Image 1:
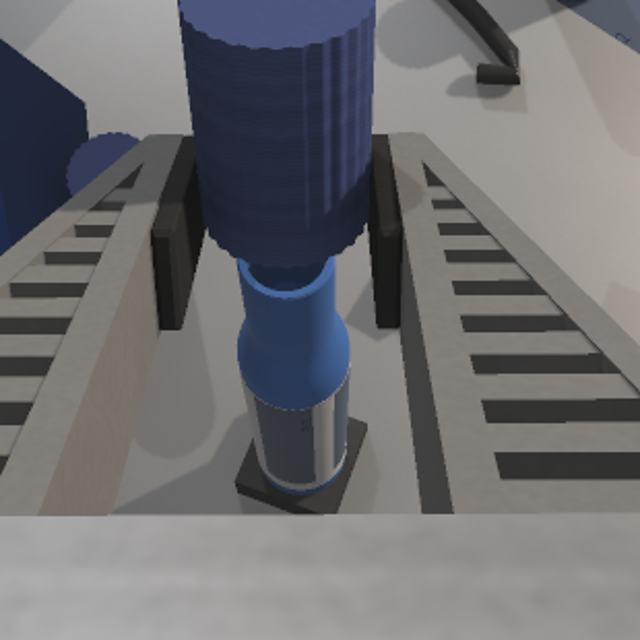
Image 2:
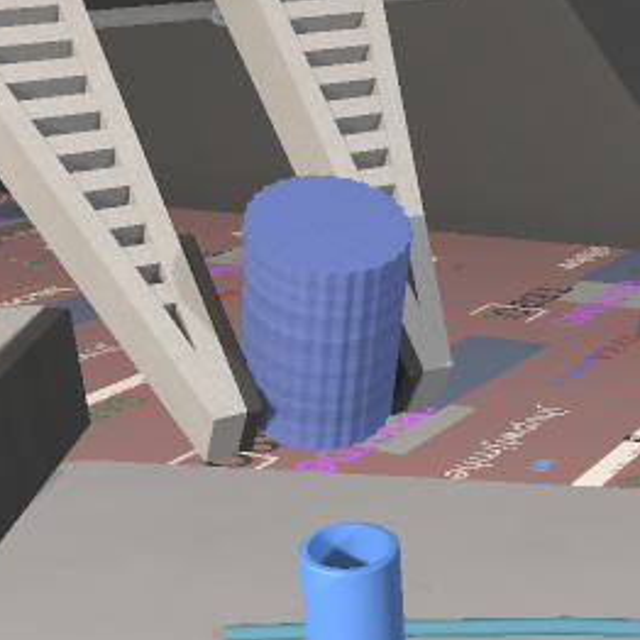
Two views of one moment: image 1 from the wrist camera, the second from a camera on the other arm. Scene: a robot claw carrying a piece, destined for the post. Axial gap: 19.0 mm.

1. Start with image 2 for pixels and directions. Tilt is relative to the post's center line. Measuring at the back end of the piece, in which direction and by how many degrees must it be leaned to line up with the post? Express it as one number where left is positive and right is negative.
+6.4°

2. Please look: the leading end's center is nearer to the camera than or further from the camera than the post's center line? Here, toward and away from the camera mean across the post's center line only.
Further

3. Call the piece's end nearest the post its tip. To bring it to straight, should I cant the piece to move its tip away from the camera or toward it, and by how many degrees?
Tip toward the camera, 17.1°

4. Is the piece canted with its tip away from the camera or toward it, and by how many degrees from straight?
Tip away from the camera, 17.1°

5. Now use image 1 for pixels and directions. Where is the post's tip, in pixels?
(285, 254)

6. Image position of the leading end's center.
(286, 210)

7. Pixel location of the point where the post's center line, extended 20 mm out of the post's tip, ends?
(279, 169)

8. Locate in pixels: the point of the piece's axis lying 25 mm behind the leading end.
(277, 6)

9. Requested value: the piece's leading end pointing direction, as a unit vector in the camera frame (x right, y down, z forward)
[0.01, 0.71, 0.70]

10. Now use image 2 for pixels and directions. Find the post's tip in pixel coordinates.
(348, 546)

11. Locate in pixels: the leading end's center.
(317, 398)

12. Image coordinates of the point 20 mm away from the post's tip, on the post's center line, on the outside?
(338, 404)

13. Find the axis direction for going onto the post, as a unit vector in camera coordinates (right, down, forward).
[-0.02, 0.87, 0.50]

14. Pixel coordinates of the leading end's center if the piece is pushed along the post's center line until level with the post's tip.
(328, 531)

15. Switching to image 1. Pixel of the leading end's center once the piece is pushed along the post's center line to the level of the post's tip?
(291, 287)
